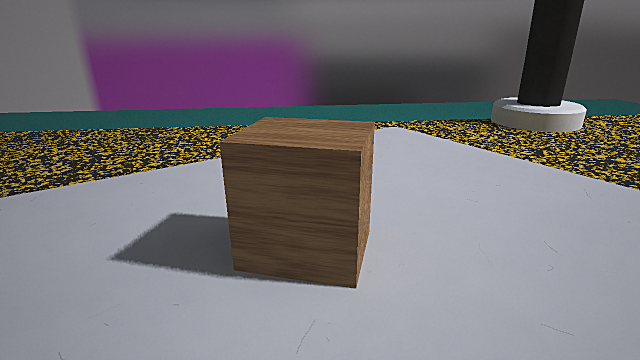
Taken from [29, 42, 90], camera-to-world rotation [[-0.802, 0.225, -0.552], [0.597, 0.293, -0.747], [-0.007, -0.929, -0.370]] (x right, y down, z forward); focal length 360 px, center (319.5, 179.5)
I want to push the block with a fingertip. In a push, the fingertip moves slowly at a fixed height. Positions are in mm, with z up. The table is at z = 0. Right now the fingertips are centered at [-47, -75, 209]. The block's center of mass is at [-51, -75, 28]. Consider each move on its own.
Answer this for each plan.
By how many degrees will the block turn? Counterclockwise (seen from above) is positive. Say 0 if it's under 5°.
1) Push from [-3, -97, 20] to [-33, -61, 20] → 44
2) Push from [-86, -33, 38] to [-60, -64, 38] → 0
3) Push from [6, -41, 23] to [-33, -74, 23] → -17
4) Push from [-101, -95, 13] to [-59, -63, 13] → -45
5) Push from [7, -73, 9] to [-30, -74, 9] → -10
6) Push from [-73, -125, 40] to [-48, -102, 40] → 22
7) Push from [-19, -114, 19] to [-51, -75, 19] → 0
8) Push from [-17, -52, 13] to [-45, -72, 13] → 0
